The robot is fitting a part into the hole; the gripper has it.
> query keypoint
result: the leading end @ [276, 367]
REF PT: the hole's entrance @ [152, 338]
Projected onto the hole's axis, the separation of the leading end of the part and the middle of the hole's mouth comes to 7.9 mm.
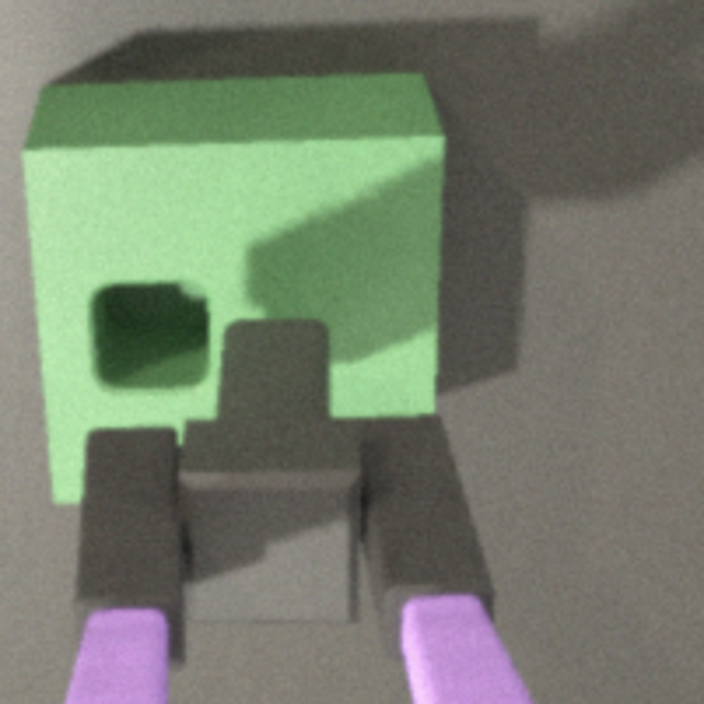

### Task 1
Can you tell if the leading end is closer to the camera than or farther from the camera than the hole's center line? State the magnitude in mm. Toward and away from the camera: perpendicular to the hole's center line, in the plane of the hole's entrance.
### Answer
0.6 mm closer
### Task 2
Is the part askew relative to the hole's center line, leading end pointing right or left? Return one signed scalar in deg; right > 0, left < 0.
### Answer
2
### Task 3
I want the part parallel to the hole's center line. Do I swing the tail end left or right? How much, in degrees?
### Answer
2 degrees right
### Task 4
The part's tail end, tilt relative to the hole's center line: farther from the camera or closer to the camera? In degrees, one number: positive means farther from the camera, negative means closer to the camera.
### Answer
0
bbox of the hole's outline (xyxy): [90, 283, 211, 392]
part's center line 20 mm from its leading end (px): [273, 460]
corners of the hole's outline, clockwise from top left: [90, 286], [208, 283], [211, 389], [98, 392]
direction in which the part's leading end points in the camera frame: [0.06, -0.51, 0.86]
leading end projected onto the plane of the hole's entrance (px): [274, 335]
